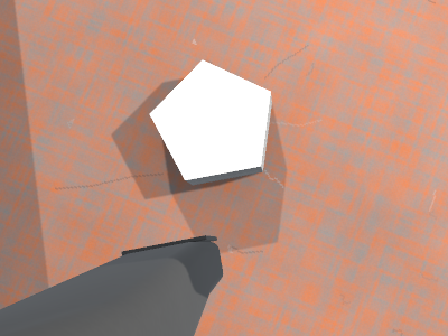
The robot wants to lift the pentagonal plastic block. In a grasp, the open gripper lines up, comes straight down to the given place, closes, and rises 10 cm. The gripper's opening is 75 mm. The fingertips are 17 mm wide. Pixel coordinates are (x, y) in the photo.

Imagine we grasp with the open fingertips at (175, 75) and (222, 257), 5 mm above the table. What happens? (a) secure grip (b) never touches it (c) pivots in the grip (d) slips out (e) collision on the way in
a
